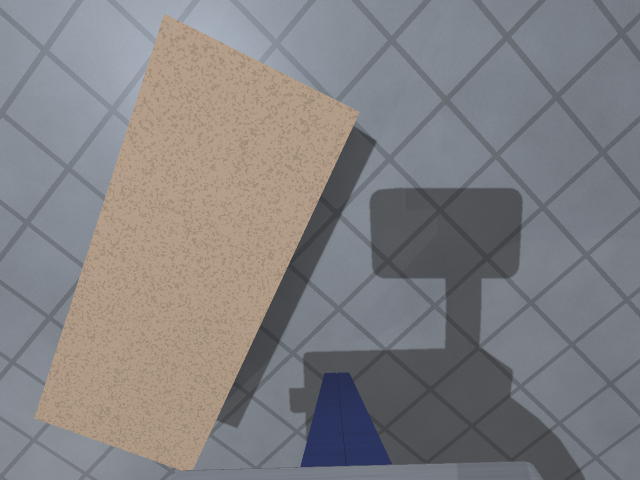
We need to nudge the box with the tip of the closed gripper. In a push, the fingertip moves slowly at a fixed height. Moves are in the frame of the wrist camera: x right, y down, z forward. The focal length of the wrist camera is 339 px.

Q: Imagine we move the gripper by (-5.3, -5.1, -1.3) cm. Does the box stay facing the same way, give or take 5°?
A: Yes
